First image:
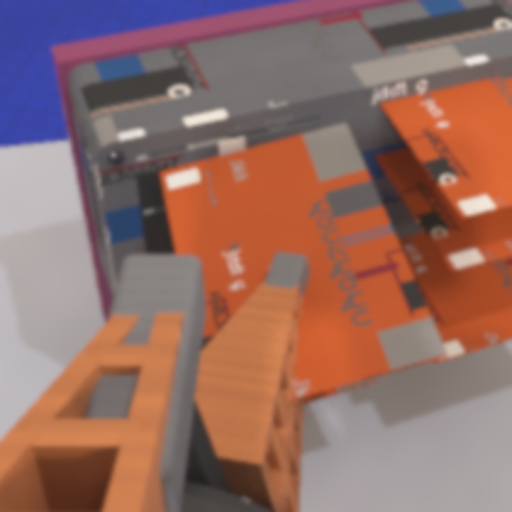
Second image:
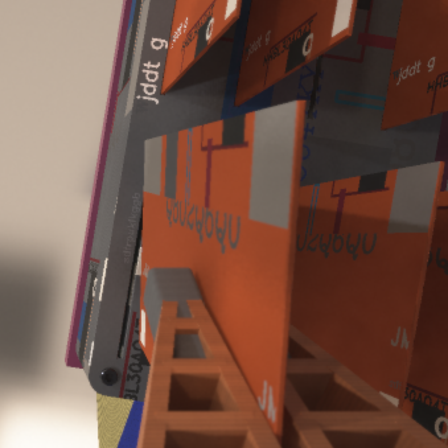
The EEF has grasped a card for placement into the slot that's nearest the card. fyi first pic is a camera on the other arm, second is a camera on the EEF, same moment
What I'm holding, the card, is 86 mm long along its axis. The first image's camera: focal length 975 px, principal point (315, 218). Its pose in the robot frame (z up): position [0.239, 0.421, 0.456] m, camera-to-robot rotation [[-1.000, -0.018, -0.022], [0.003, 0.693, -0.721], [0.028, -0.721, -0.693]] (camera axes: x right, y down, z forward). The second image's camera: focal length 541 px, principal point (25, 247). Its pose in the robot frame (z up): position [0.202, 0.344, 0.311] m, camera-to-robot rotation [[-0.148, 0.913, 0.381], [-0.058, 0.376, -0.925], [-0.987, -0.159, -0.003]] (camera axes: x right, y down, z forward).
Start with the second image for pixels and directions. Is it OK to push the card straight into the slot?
Not yet. Swing the card's back end 2 degrees right and 8 degrees toward the top of the picture, pivoting on its tip. Twist it 9 degrees clockwise, as seen from its back end. Shift the card 0.8 mm left and 4.8 mm toward the bottom of the picture. Then slide it straight in.
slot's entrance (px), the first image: (230, 138)
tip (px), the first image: (253, 147)
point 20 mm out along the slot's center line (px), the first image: (253, 182)
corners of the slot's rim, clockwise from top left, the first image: (140, 156), (316, 117), (316, 120), (140, 160)
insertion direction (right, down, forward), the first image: [-0.37, -0.65, 0.66]
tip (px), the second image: (143, 244)
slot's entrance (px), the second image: (135, 261)
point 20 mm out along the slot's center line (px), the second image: (152, 264)
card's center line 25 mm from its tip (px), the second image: (163, 260)
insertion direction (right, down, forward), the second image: [0.00, -0.02, 1.00]
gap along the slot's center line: 6.1 mm
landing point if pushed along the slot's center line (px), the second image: (138, 243)
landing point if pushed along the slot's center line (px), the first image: (247, 134)
